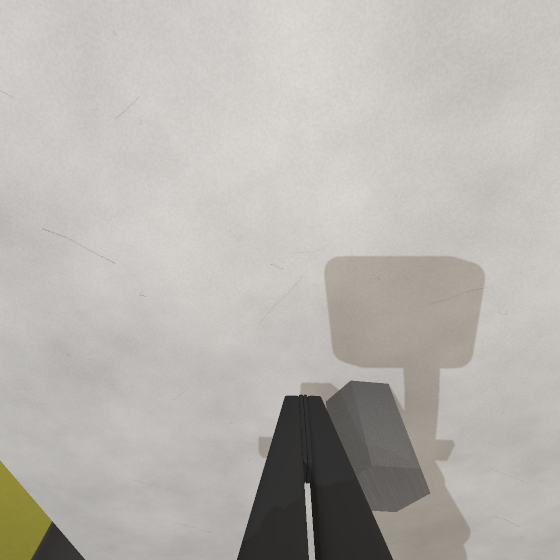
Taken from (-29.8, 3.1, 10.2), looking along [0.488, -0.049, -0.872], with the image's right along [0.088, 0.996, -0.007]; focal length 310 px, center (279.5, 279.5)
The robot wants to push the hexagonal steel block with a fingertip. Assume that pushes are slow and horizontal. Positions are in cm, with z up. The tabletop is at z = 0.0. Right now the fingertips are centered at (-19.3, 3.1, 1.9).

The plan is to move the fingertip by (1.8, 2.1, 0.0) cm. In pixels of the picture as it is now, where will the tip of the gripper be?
(353, 431)

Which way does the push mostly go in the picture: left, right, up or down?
right

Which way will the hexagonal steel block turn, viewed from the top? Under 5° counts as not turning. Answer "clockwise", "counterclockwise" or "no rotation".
no rotation

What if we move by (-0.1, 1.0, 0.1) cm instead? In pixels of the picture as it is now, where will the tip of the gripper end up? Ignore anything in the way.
(327, 403)

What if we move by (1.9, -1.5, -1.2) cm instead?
(270, 413)
